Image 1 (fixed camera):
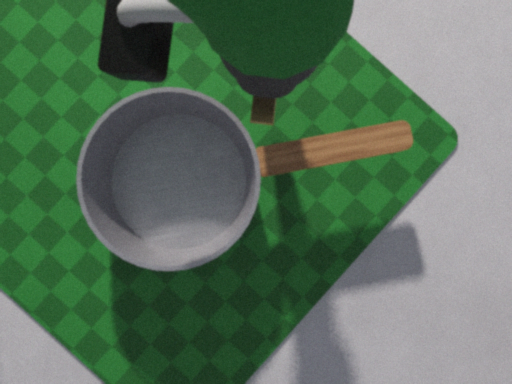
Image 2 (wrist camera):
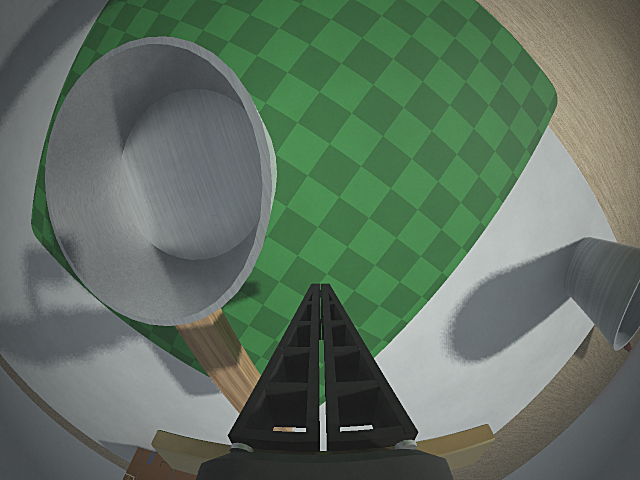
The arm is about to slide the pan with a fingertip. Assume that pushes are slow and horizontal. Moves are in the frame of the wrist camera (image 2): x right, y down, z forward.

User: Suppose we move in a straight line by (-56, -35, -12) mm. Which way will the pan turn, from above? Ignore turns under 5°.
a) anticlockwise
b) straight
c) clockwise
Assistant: b

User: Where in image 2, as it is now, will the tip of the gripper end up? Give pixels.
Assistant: (212, 225)

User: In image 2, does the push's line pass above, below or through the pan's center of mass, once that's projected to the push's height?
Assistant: Through it
